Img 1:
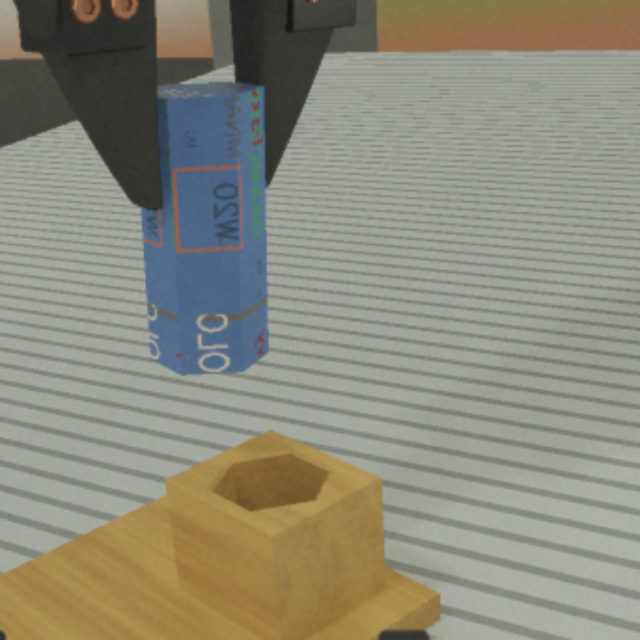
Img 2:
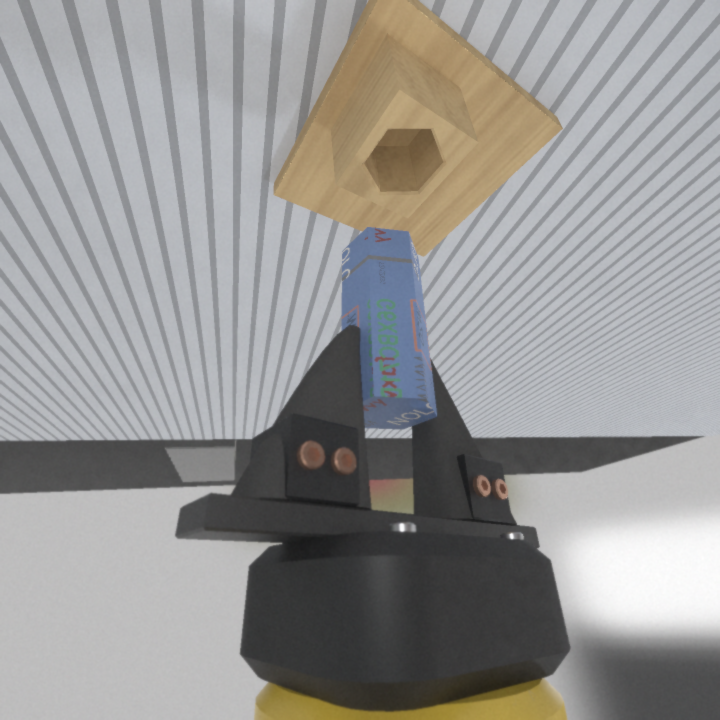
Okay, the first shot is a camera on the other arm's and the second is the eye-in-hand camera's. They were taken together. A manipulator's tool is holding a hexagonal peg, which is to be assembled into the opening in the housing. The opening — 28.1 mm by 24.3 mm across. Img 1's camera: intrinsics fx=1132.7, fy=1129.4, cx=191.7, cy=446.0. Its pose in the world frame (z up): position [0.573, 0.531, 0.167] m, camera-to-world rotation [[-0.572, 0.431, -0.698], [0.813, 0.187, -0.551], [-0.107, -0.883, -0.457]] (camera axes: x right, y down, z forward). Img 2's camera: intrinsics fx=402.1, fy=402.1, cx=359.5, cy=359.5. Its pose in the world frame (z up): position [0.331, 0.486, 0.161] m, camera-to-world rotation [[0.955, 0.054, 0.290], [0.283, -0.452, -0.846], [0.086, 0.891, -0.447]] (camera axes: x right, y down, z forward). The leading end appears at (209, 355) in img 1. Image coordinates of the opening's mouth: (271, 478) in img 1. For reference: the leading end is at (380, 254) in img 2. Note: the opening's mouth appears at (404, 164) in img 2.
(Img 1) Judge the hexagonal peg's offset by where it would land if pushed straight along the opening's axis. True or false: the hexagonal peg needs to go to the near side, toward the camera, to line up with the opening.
True

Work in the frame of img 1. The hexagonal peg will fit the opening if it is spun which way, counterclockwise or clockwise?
counterclockwise

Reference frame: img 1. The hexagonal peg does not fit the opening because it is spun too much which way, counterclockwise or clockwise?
clockwise

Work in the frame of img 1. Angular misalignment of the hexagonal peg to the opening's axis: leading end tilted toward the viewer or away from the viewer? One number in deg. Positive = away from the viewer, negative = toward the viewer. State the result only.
-2.9

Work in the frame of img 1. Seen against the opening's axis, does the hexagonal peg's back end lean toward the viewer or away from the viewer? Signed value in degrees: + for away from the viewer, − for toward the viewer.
2.9

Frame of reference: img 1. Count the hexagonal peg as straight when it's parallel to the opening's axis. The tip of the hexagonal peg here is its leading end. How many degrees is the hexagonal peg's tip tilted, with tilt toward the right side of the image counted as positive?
-3.5°

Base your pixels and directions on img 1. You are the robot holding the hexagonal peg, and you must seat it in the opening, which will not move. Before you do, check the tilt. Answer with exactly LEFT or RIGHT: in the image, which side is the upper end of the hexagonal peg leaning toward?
RIGHT
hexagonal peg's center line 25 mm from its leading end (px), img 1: (205, 250)
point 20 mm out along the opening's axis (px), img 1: (264, 400)
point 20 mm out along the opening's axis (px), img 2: (412, 205)
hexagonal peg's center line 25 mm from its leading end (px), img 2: (384, 312)
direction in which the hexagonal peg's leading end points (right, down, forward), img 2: [-0.02, -0.87, 0.49]
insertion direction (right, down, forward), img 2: [-0.09, -0.89, 0.45]
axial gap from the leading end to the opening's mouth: 26.0 mm
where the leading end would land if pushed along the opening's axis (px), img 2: (373, 202)
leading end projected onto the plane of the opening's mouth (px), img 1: (220, 453)

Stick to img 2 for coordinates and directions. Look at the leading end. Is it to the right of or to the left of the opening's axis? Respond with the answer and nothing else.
left

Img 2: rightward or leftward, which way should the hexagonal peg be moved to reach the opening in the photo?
rightward
